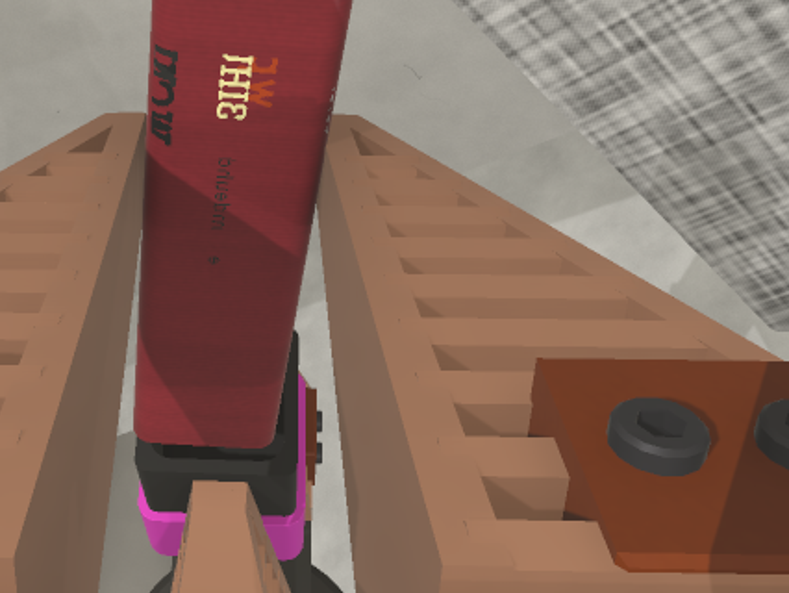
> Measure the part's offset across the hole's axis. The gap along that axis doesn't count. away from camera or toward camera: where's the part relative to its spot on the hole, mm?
toward camera, 6 mm
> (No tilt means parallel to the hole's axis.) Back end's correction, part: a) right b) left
b
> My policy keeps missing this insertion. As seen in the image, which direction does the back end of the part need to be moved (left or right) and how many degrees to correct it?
Left, 9 degrees
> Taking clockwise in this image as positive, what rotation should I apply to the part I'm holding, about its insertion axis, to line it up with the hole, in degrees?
+2°
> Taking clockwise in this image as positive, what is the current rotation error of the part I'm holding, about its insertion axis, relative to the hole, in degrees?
-2°
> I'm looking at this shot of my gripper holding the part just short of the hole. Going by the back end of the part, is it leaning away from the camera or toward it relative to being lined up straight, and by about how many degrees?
Away from the camera, 14°
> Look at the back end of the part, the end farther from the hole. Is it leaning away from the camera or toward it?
Away
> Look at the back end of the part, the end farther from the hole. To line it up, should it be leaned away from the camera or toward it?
Toward it
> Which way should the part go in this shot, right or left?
It should go right.
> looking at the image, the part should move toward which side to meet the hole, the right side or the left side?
the right side
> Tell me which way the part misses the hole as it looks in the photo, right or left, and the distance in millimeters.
Left, 2 millimeters
